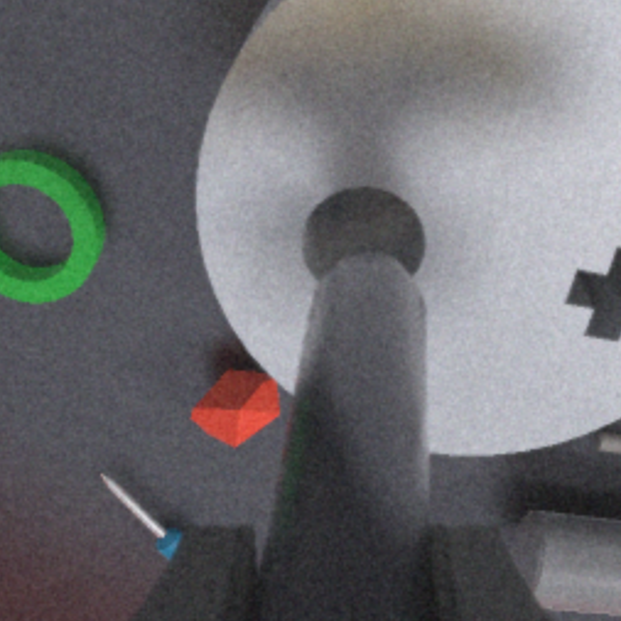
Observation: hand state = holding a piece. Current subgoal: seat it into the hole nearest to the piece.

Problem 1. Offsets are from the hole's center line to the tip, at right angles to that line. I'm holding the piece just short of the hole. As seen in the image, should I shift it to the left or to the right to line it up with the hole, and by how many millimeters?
To the left, 1.1 mm

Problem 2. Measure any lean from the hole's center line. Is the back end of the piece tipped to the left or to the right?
left

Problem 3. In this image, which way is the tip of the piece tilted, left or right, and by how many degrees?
Right, 3 degrees

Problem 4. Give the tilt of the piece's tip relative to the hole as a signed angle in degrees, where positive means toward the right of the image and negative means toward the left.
+3°
